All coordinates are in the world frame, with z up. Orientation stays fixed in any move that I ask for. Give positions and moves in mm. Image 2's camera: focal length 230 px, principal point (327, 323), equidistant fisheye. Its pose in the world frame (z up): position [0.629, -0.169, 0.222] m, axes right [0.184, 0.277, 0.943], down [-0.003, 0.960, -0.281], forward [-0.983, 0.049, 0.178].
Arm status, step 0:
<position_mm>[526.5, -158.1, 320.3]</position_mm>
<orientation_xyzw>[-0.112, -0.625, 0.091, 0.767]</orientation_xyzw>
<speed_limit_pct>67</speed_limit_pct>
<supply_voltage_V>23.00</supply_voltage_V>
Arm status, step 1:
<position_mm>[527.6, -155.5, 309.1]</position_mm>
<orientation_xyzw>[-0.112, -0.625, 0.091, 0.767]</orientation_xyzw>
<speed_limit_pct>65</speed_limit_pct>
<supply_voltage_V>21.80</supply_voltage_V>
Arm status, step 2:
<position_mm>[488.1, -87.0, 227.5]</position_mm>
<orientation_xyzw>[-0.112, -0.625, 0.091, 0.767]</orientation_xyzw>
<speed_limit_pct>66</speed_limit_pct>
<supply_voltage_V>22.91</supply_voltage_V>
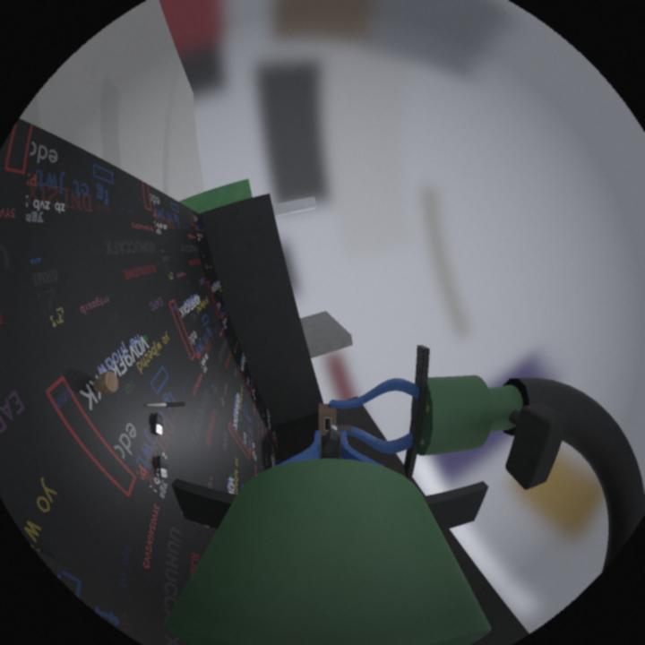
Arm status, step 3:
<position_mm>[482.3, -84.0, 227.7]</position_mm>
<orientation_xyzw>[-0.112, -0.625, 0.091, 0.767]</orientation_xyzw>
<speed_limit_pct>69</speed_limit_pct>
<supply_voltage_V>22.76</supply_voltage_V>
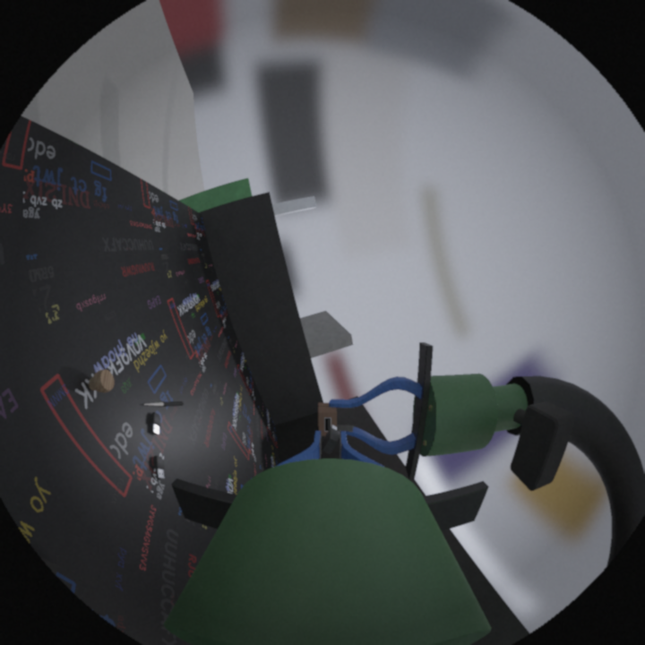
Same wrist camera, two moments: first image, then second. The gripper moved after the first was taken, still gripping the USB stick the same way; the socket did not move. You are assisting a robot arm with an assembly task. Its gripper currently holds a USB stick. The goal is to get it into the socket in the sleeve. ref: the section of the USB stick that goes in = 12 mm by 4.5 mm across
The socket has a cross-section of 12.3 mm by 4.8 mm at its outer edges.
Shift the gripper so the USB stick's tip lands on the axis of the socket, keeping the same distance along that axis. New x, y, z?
[482.0, -84.8, 226.0]
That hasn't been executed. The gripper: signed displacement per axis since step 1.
[-45.3, 71.5, -81.4]
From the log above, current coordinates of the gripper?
[482.3, -84.0, 227.7]
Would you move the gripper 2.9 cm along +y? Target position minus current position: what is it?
[0.0, 29.0, 0.0]
